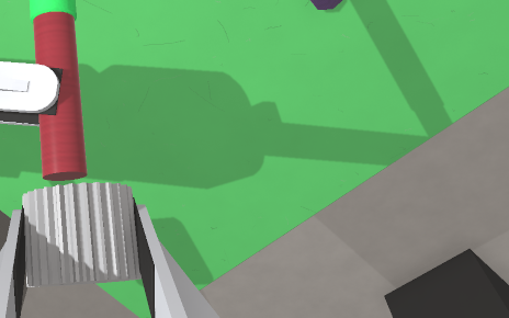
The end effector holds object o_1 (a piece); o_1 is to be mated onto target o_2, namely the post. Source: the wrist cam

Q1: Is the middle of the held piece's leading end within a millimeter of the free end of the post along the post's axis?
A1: no
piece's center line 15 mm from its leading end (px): [81, 250]
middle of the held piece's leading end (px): [77, 192]
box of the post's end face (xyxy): [42, 171, 87, 180]
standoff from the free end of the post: 4.6 mm
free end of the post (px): [64, 176]
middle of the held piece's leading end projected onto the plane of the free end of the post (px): [75, 175]
